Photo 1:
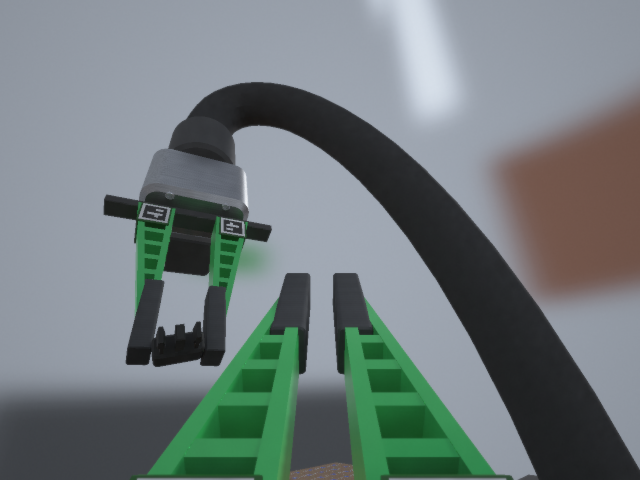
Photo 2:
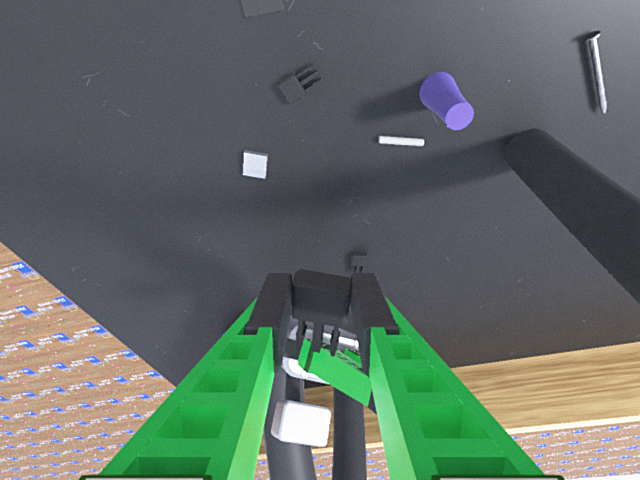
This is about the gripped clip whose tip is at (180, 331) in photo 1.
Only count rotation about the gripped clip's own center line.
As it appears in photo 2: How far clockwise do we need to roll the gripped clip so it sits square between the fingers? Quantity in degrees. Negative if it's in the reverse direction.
-11
